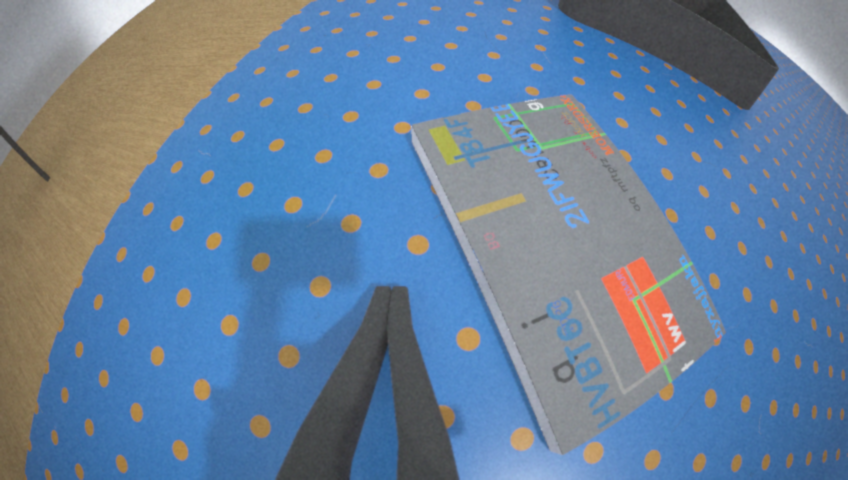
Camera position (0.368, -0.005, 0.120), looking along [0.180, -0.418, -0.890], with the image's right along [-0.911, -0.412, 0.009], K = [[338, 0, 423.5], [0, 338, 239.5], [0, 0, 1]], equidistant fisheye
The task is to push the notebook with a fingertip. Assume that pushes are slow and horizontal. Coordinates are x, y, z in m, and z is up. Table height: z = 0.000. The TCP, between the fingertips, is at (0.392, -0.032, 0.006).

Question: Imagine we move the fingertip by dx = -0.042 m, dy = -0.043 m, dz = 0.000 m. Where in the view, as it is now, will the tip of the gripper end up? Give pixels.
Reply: (538, 243)

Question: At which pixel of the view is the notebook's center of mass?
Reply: (576, 232)

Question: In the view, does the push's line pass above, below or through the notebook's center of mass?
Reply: Through it

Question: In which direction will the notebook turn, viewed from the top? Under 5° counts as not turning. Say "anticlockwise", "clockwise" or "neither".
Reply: neither

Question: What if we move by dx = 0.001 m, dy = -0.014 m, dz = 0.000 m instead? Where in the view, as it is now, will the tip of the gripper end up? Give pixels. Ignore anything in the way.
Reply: (405, 265)

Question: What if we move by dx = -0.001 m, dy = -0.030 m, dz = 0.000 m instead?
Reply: (429, 231)
